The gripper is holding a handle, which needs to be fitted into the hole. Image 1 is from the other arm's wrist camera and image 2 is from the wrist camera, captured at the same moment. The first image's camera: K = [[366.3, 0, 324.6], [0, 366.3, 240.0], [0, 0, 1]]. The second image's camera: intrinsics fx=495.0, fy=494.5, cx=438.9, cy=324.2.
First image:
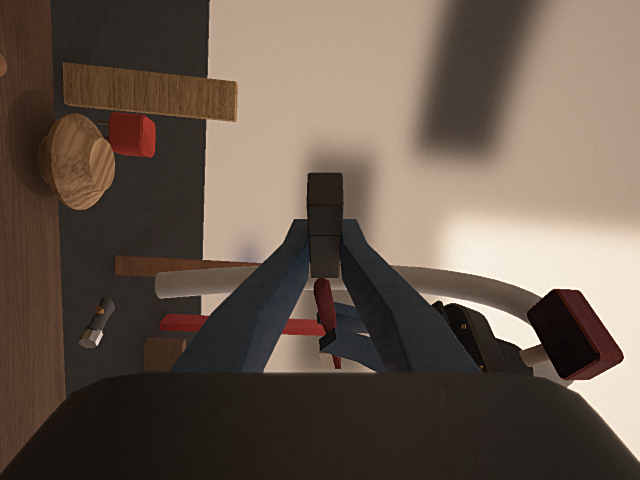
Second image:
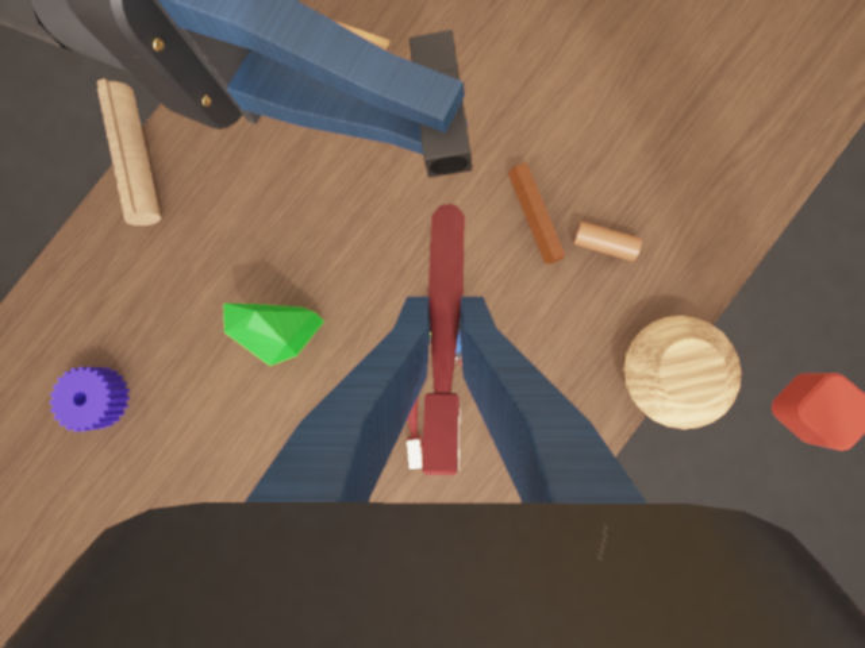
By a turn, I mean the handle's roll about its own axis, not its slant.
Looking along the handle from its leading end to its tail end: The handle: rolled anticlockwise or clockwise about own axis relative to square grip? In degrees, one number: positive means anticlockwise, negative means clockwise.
-9

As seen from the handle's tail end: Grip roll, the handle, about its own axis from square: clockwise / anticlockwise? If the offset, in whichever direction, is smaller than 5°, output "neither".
anticlockwise

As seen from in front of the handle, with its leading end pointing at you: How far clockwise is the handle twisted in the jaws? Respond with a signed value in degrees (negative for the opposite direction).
9
